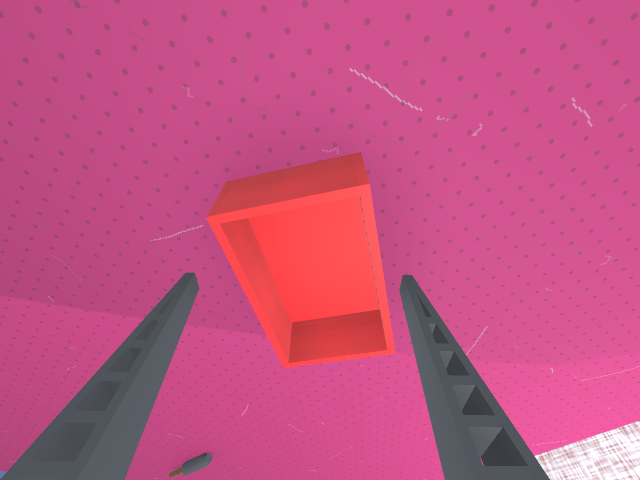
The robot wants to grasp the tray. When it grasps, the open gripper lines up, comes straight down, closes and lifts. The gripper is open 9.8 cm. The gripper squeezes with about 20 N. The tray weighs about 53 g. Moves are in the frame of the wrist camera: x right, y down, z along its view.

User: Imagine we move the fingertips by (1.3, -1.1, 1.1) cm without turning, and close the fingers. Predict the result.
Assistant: It's held firmly, and lifts cleanly.

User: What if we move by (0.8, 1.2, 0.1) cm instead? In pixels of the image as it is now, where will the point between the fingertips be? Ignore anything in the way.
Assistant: (316, 306)

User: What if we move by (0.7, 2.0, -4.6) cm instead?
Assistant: (309, 359)

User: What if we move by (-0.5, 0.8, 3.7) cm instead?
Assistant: (294, 287)
